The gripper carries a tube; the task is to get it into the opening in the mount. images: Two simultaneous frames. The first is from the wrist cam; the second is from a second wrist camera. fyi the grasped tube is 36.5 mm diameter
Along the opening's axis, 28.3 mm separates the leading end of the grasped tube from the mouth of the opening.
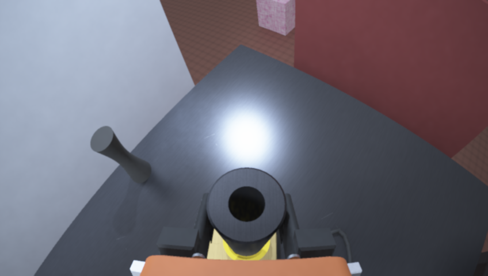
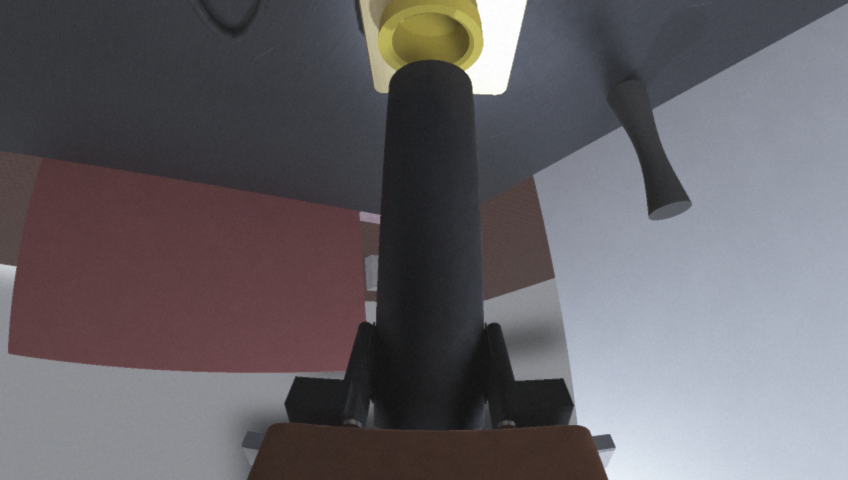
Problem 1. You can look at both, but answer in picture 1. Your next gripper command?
It's lined up and straight, so slide it straight in.
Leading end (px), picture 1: x=246, y=237
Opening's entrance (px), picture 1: x=246, y=240
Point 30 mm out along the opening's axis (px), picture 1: x=246, y=237
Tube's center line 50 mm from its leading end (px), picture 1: x=246, y=230
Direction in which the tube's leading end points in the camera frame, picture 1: [0.01, 0.48, 0.88]
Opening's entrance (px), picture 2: x=430, y=45
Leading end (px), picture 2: x=430, y=88
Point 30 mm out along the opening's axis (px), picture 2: x=430, y=91
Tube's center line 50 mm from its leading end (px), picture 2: x=430, y=190
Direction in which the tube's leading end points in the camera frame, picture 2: [0.01, -0.95, 0.33]
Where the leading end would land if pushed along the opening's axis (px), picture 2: x=430, y=44
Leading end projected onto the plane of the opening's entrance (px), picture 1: x=246, y=240

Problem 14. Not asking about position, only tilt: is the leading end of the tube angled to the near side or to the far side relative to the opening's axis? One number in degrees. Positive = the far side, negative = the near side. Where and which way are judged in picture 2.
0
